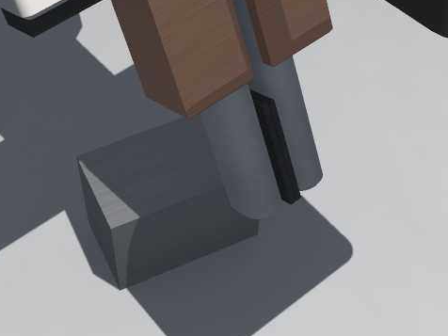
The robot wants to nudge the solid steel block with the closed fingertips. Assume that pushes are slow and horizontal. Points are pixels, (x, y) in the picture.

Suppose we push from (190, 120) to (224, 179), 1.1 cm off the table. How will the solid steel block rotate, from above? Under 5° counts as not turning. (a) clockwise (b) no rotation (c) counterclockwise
a
